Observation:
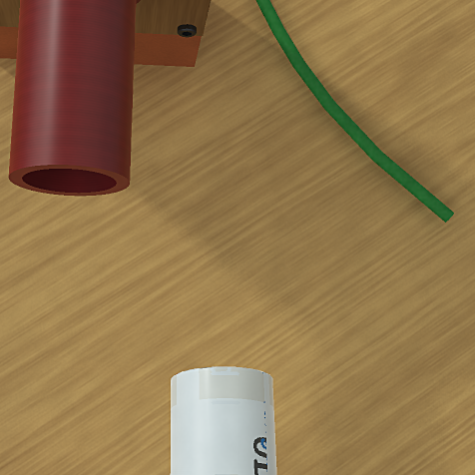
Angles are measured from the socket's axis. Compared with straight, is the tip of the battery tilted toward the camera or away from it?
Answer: The tip is tilted 11° away from the camera.

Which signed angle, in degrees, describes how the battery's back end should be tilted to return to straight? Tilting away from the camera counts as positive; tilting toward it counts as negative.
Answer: +11°

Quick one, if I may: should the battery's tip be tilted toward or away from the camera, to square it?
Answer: Toward

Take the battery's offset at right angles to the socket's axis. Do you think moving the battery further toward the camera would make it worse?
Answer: Yes

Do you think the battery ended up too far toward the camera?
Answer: Yes

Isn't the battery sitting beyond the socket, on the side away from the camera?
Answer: No

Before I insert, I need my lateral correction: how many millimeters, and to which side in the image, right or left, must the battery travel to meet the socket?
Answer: 34.3 mm, left

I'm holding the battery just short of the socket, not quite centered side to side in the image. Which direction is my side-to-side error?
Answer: Rightward.
